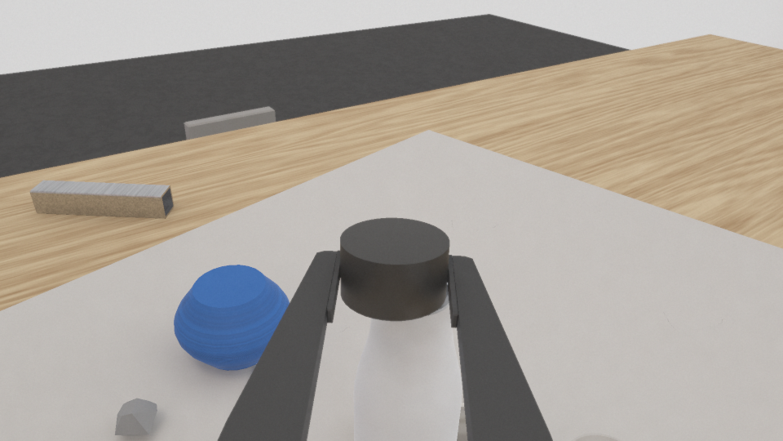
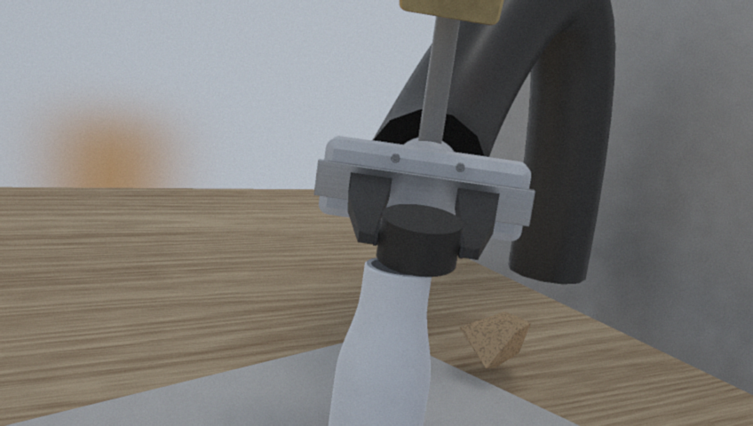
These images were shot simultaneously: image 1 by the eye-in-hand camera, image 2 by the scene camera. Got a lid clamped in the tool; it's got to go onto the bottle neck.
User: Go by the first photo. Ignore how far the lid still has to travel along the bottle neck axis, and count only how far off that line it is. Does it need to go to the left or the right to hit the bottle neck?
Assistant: right
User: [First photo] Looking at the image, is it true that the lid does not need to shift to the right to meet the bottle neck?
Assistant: No
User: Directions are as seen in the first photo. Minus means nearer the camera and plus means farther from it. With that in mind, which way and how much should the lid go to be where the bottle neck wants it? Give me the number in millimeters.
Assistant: +5.6 mm
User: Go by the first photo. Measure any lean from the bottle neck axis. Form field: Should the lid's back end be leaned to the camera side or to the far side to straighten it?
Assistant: The back end should be leaned 7° to the camera side.
